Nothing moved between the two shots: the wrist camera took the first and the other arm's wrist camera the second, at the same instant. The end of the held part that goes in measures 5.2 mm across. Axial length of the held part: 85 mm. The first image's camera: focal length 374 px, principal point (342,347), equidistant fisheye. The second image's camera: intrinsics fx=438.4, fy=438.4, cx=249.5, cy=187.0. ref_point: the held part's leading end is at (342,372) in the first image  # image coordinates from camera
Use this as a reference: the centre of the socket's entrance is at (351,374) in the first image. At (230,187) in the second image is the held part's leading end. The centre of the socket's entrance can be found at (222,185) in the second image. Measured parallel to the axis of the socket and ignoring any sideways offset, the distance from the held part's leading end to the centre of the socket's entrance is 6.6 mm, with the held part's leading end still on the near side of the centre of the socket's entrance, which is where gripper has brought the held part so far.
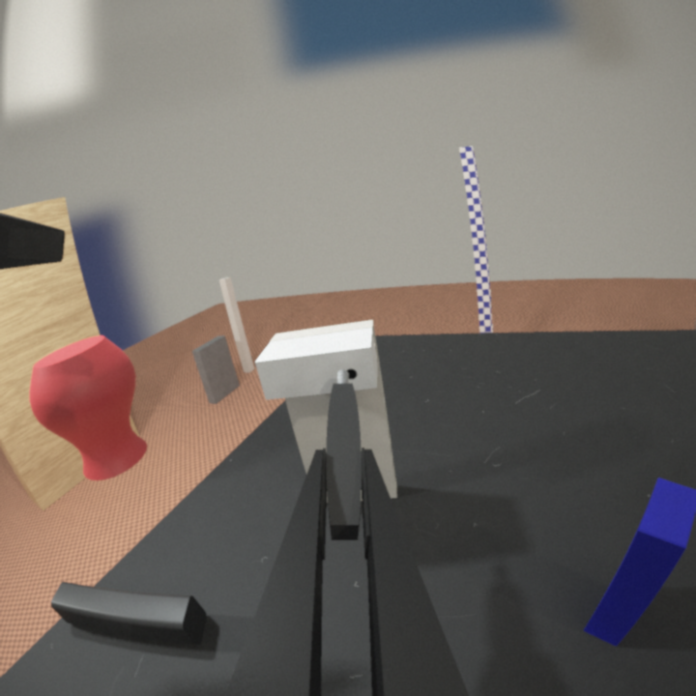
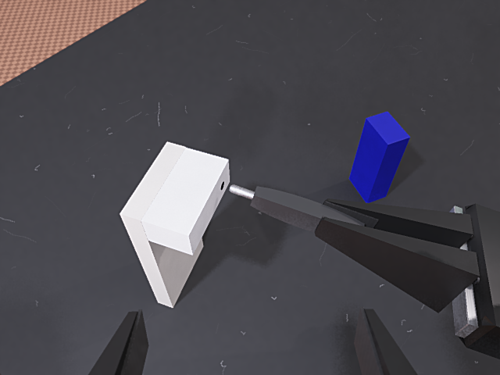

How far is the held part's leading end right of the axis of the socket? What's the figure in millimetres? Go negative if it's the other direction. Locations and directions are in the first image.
-4.1
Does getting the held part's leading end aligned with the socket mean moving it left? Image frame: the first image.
No
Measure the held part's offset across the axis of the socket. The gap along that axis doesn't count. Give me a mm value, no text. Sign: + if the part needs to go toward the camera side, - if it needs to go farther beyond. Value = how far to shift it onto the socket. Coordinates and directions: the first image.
-3.3
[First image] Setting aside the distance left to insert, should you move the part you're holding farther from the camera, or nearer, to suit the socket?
Farther
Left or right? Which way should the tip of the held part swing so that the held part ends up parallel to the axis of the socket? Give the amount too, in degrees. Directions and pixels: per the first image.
Right, 7°
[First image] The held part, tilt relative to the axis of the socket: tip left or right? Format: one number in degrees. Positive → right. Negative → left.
-7
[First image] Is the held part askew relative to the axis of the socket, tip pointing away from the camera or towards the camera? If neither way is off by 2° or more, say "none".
Towards
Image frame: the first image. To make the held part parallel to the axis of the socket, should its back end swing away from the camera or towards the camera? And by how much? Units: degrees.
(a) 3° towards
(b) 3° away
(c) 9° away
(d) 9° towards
d
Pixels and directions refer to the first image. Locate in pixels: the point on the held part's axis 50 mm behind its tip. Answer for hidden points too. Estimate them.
(343,450)
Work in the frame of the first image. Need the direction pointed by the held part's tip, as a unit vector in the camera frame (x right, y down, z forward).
[-0.01, -0.52, 0.86]
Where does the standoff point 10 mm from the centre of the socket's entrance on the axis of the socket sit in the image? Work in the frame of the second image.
(237,190)
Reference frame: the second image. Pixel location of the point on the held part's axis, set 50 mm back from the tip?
(306,214)
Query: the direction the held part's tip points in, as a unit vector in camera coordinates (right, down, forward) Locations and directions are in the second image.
[-0.94, -0.33, 0.02]
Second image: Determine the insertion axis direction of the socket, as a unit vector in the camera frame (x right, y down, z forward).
[-0.94, -0.27, 0.21]
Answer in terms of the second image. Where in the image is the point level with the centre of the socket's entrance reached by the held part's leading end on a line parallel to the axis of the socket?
(220,184)
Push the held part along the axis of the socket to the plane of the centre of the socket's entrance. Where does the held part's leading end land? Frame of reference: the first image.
(344,366)
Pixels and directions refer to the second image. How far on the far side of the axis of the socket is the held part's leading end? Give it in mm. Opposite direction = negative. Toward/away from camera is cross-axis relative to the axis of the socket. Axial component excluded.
-5.3
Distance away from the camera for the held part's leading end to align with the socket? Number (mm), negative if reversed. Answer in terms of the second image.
5.3
